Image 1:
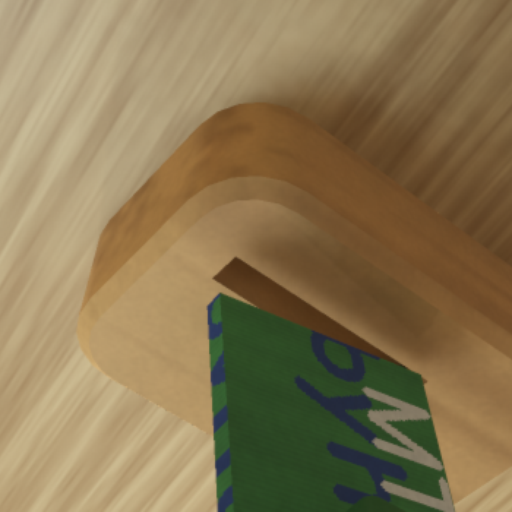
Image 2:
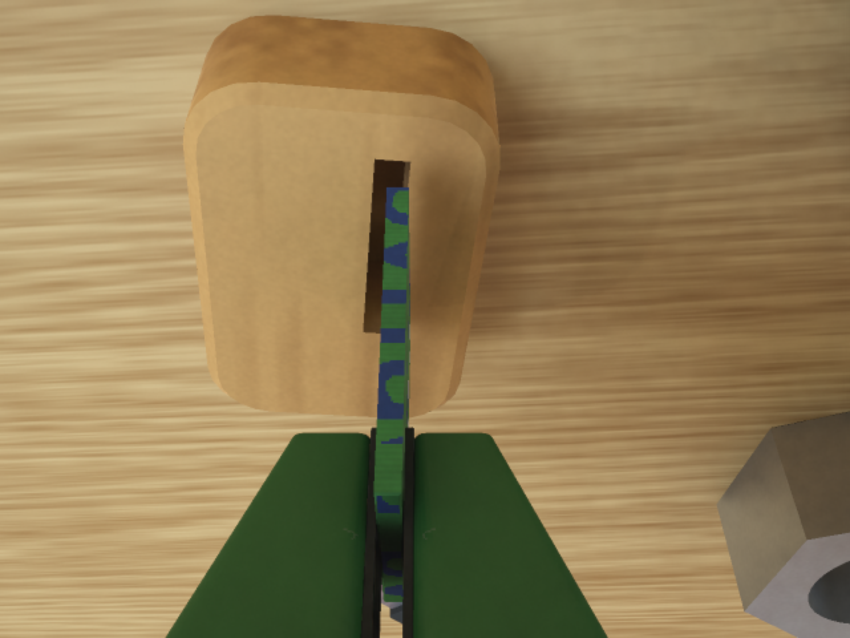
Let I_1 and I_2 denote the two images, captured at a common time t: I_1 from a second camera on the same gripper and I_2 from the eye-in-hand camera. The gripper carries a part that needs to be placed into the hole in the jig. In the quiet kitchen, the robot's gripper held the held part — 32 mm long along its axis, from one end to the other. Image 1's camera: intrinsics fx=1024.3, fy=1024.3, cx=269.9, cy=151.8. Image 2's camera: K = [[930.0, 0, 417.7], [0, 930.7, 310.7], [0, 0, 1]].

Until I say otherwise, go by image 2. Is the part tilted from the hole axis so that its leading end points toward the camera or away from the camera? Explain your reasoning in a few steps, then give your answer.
Leading end at (399, 265)
30 mm back along its center line: (392, 533)
If it were straight, that would be at (393, 509)
The difference has a component of 27.1 px away from the camera
At about 6.33 px/mm, that's 27.1 / 6.33 = 4.3 mm
Its rear end leans asin(4.3 / 30) = 8° that way, so its leading end points toward the camera
=> Toward

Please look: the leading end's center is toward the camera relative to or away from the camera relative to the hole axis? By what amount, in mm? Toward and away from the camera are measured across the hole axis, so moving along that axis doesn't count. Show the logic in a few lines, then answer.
Image 2: leading end at (399, 265), hole at (384, 254)
Image 1: leading end at (318, 340), hole at (323, 331)
Let g be the gap along the axis, d the offset away from image 2's camera, and s the offset to the right in image 2
s ≈ 1.7 mm
In image 2 it looks 1.0 mm out along the axis: 0.67 g + 0.74 d - 0.01 s = 1.0
In image 1 it looks -0.5 mm across the axis (right is positive): 0.77 d + 0.64 s = -0.5
Solving: g = 3.8 mm, d = -2.1 mm
=> Toward, 2.1 mm

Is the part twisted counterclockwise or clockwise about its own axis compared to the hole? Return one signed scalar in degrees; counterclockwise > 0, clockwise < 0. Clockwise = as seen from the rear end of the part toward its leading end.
+5
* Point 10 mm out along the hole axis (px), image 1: (325, 408)
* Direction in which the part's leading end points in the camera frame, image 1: [-0.09, -0.63, 0.77]
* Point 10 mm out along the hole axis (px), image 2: (382, 319)
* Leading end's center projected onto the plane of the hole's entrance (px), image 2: (400, 241)
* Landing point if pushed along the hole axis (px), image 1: (318, 312)
